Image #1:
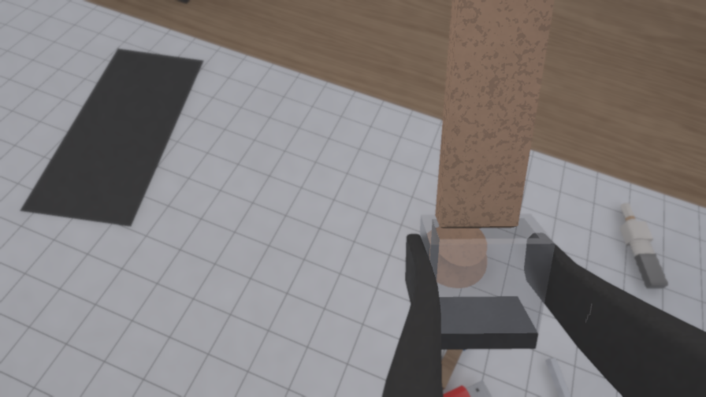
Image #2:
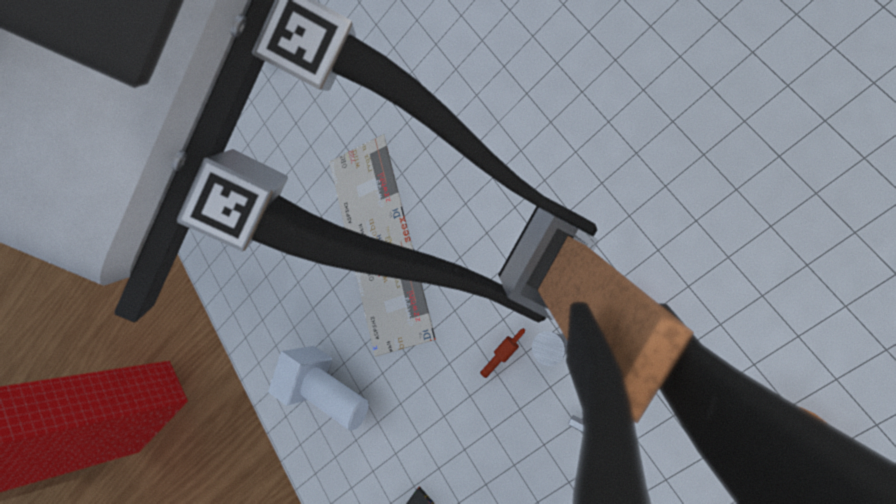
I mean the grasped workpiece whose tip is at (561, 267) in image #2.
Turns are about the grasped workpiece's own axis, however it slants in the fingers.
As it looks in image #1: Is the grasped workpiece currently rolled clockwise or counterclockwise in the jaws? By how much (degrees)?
27° clockwise
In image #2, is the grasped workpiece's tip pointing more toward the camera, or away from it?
away
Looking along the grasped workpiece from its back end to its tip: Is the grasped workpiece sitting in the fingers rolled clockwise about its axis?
yes
